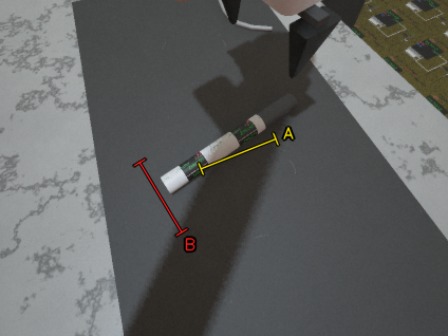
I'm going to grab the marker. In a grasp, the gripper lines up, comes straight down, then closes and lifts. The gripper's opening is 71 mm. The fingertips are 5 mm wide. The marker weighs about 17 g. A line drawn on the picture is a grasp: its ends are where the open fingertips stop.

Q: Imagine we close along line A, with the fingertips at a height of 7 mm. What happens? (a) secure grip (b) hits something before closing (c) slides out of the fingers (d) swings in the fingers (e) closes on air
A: b
